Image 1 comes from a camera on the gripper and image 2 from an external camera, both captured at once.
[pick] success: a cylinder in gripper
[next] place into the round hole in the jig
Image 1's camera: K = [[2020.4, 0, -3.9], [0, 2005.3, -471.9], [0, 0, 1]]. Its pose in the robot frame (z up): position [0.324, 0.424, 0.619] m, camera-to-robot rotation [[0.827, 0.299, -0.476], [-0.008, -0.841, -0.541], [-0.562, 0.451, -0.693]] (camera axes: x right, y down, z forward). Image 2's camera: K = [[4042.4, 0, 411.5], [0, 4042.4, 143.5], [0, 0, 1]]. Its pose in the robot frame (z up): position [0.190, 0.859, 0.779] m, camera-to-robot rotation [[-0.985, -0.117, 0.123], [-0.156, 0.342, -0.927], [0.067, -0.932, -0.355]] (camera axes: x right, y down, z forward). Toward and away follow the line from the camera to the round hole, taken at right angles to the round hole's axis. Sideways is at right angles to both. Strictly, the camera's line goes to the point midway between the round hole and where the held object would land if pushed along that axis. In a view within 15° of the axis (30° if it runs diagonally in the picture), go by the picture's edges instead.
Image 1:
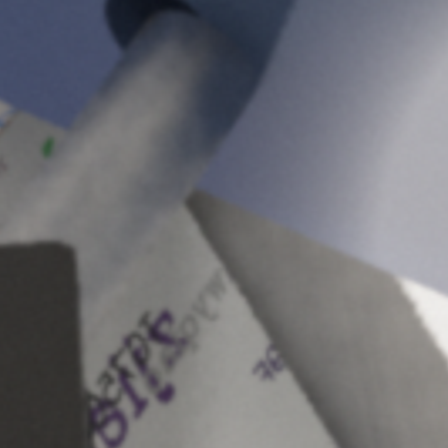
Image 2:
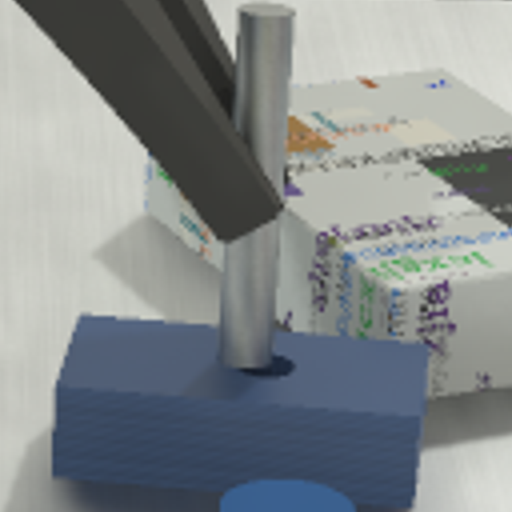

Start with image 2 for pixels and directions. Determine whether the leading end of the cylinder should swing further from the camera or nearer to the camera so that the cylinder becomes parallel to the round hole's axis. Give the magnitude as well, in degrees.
6 degrees further
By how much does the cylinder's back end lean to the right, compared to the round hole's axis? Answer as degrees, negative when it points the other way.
0
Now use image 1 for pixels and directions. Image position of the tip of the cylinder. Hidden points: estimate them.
[199, 58]
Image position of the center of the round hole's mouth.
[160, 34]
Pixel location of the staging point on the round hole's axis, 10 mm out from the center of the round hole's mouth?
[78, 135]
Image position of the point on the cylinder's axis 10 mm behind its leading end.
[119, 174]
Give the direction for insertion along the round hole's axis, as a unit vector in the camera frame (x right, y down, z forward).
[0.56, -0.45, 0.69]
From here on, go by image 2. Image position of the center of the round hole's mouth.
[265, 365]
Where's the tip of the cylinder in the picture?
[244, 359]
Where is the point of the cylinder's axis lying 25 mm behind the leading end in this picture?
[255, 195]
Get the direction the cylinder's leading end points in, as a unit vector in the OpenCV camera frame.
[-0.07, 0.96, 0.26]
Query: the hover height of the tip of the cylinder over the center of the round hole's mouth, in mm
0.6
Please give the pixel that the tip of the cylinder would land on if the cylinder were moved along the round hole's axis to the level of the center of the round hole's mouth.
[244, 363]
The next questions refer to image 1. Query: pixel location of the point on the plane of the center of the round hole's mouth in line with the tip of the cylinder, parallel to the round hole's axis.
[204, 53]
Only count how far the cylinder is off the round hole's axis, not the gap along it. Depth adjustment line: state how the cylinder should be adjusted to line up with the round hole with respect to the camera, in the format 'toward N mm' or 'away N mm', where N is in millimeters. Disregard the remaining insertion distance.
away 1.4 mm
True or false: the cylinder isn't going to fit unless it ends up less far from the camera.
False
